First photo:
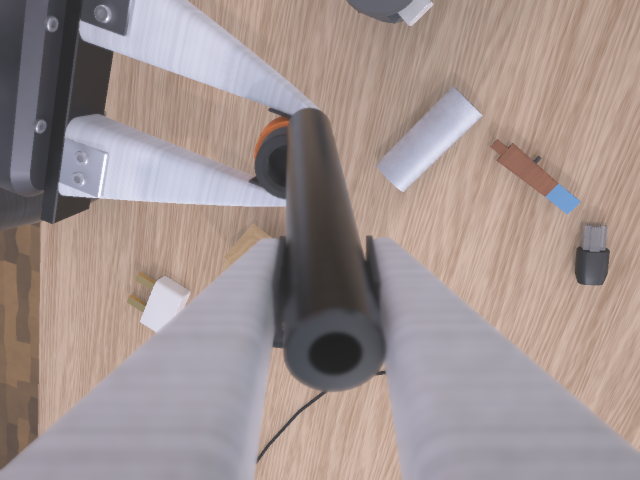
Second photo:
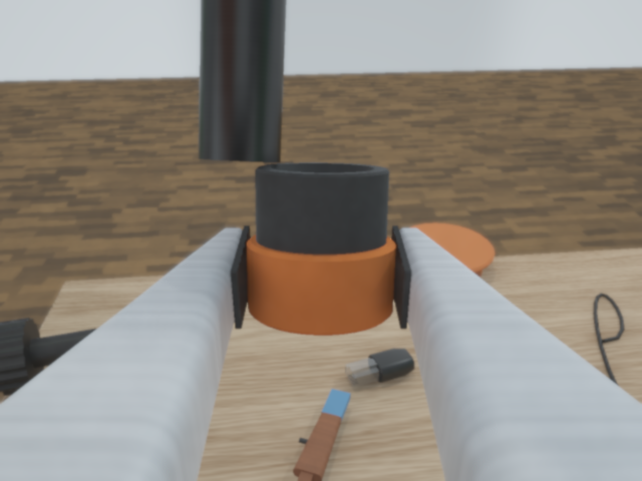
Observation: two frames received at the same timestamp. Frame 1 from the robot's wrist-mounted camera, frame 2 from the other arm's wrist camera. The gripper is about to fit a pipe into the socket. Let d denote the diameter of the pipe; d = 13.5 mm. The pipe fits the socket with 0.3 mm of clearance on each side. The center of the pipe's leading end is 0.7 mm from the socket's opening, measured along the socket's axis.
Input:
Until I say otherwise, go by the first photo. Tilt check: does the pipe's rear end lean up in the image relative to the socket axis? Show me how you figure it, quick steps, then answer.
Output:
Tip at (309, 129)
50 mm back along its center line: (316, 190)
If it were straight, that would be at (303, 178)
The difference has a component of 12.0 px down in the image
At about 4.31 px/mm, that's 12.0 / 4.31 = 2.8 mm
Its rear end leans asin(2.8 / 50) = 3° that way, so its tip points up in the image
Answer: No
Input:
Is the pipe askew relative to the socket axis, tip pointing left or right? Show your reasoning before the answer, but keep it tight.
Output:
Tip at (309, 129)
50 mm back along its center line: (316, 190)
If it were straight, that would be at (303, 178)
The difference has a component of 12.6 px right
At about 4.5 px/mm, that's 12.6 / 4.5 = 2.8 mm
Its rear end leans asin(2.8 / 50) = 3° that way, so its tip points left
Answer: Left
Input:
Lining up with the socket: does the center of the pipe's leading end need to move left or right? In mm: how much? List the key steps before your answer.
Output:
Tip at (309, 129), socket at (288, 167)
Gap along the axis ≈ 0.7 mm
Pushed straight in, it lands at (309, 129)
Its miss has a component of 21.6 px right
Scale that way ≈ 3.22 px/mm
Offset = 21.6 / 3.22 = 6.7 mm
Answer: 6.7 mm left
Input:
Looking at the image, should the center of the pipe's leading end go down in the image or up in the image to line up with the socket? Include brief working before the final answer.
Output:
Tip at (309, 129), socket at (288, 167)
Gap along the axis ≈ 0.7 mm
Pushed straight in, it lands at (309, 129)
Its miss has a component of 38.6 px up in the image
Scale that way ≈ 3.16 px/mm
Offset = 38.6 / 3.16 = 12.2 mm
Answer: Down
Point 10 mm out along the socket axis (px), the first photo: (286, 177)
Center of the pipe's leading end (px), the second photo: (239, 160)
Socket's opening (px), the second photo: (322, 167)
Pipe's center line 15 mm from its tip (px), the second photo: (242, 67)
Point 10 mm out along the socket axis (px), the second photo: (323, 103)
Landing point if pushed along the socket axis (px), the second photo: (239, 165)
